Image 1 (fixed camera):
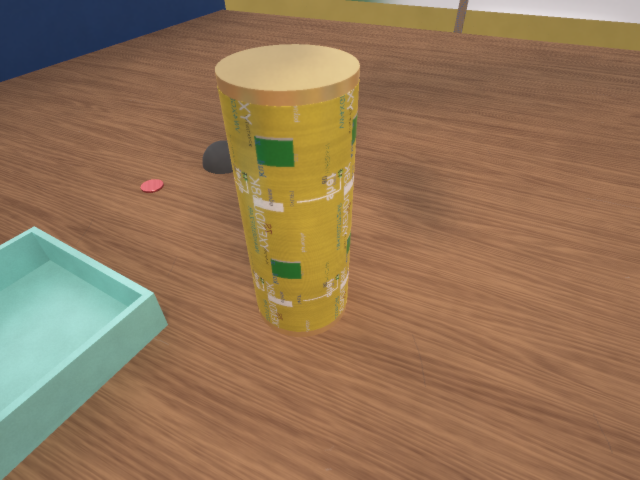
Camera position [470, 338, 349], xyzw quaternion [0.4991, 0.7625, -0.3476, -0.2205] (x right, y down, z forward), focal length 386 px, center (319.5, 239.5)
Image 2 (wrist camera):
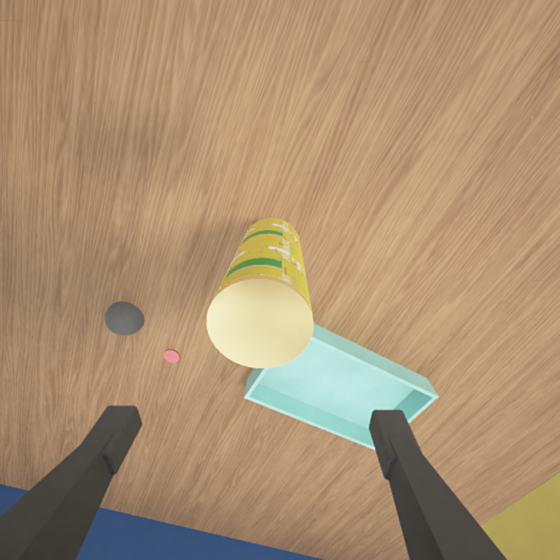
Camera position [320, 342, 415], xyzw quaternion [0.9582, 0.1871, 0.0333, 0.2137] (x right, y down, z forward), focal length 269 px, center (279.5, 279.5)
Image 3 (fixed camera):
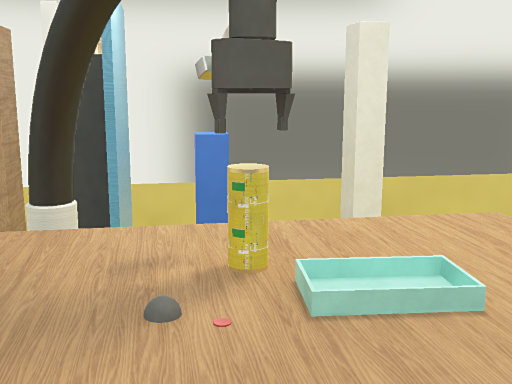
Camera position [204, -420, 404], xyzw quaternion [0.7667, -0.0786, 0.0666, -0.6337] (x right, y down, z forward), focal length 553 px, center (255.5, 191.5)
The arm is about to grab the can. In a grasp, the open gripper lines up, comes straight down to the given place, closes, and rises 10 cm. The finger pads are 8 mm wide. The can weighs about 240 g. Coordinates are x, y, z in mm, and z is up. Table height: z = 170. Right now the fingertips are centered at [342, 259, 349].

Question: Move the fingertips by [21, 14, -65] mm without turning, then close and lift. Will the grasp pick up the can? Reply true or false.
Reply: false

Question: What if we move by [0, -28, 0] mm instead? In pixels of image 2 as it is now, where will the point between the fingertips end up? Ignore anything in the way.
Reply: [231, 461]

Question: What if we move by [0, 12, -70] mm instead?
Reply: [274, 295]
